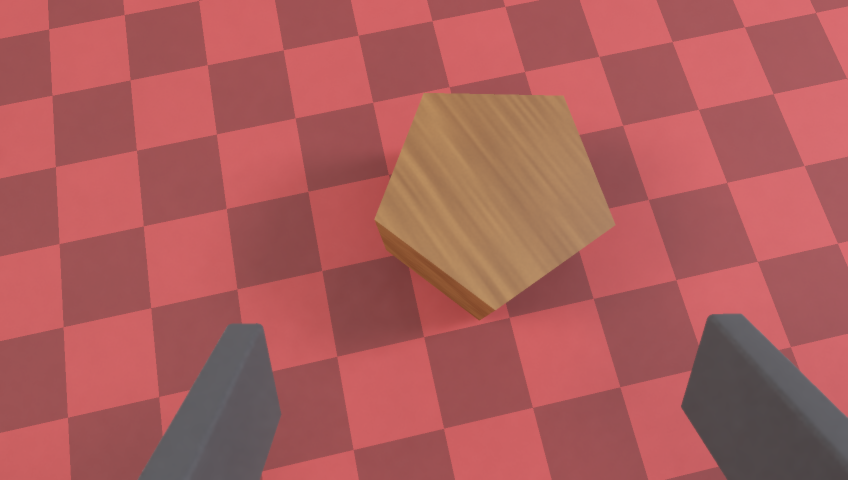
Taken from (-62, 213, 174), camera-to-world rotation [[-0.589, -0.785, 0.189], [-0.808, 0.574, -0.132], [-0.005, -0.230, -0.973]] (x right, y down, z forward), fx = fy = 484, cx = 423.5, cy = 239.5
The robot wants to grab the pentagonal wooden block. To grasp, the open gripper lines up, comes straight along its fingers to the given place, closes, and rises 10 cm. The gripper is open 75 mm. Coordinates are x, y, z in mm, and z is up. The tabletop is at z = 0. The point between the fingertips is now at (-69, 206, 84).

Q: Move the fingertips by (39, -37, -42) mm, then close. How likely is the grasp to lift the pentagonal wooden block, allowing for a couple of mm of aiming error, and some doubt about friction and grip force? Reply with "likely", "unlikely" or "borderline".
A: likely

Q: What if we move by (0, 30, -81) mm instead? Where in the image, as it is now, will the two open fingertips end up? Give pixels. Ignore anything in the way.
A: (273, 415) and (497, 411)

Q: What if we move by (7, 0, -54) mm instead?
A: (318, 344) and (576, 339)

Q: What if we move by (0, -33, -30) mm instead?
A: (423, 284) and (723, 278)

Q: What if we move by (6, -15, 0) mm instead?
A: (323, 294) and (725, 286)

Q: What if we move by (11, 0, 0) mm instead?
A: (242, 318) and (648, 309)

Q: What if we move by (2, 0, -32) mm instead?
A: (309, 357) and (615, 351)

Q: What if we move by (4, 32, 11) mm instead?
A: (58, 477) and (554, 467)

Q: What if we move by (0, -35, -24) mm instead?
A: (431, 275) and (746, 269)
